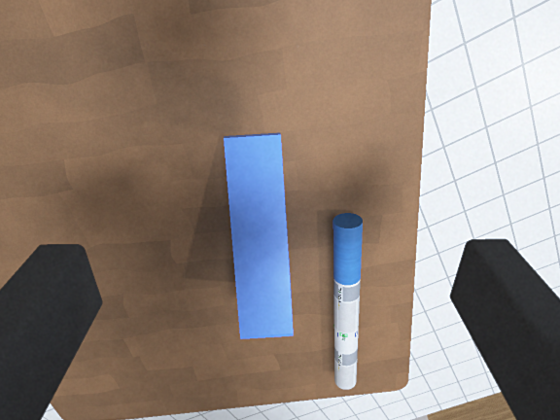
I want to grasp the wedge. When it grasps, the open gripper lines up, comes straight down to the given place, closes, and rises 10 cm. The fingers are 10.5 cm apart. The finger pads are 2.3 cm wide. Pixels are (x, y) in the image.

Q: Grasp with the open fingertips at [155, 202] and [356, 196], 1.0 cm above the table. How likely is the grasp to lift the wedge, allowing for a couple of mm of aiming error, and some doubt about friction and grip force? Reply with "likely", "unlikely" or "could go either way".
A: likely
